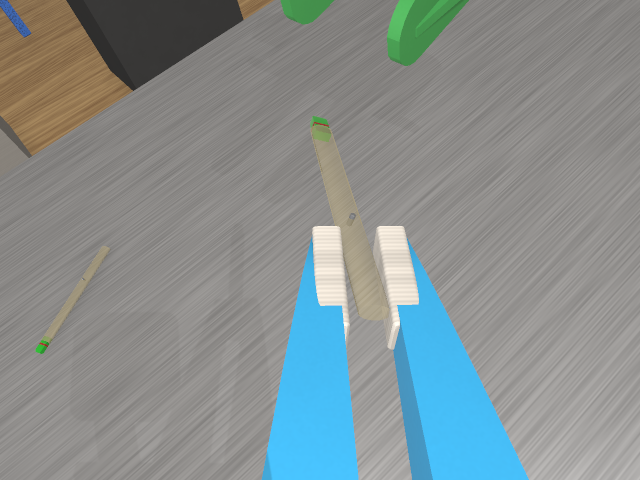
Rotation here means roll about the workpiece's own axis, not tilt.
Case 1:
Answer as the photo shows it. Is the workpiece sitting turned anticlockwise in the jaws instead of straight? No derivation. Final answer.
no
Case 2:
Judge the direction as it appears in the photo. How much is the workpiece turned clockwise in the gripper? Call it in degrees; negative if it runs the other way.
17
